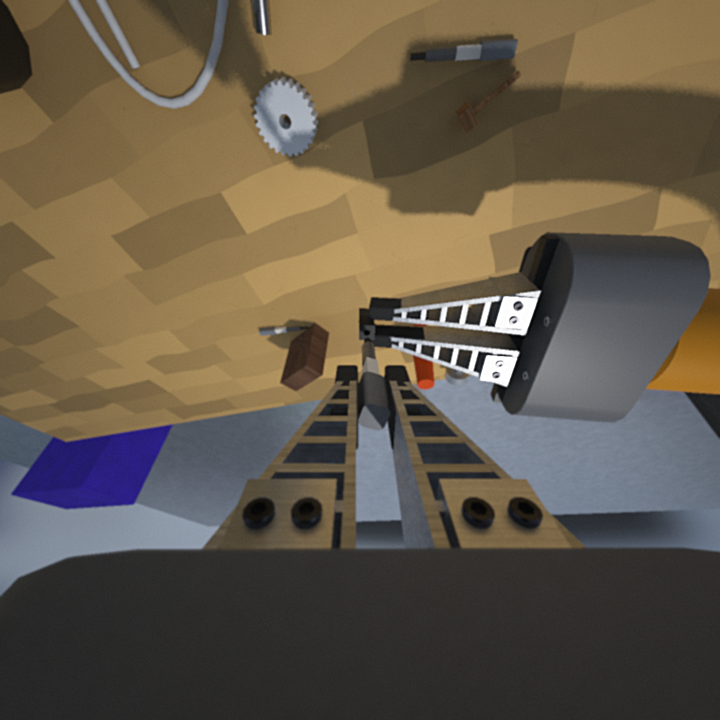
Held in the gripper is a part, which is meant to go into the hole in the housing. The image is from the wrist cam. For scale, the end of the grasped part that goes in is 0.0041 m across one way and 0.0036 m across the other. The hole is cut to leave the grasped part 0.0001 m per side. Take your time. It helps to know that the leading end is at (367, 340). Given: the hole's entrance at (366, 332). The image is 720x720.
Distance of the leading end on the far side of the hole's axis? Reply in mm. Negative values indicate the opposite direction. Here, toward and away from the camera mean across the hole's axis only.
1.3

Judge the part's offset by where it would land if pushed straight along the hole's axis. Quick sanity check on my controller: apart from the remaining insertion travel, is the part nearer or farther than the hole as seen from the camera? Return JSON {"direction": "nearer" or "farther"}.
{"direction": "farther"}

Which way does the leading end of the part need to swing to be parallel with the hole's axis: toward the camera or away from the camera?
toward

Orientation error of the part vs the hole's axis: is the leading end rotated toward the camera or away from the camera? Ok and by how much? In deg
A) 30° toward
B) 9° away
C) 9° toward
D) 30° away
B

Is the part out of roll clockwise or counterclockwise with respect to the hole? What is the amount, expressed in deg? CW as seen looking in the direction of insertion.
Unclear from this view: somewhere between 27° clockwise and 10° counterclockwise. A closer look or another angle would help.

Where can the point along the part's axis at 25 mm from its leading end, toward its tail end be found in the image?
(369, 358)

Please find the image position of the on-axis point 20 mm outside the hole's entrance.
(368, 351)

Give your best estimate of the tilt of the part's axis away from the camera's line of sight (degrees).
21°

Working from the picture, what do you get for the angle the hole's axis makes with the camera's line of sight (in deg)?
29°

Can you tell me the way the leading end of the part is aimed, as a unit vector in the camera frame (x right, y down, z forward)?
[-0.01, -0.41, 0.91]

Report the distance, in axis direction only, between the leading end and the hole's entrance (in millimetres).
6.5 mm

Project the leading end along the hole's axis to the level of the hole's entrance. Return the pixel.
(367, 334)
